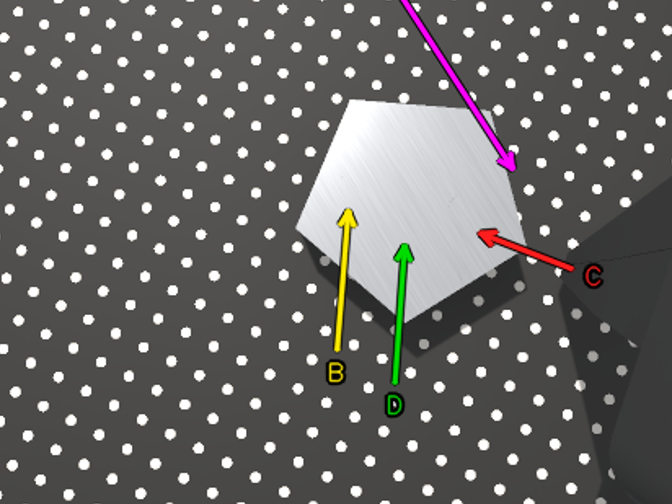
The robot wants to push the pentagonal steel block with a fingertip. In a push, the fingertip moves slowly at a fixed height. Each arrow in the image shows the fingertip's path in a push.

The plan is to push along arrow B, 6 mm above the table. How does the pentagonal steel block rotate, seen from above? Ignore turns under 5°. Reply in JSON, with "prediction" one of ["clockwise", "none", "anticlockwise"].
{"prediction": "clockwise"}
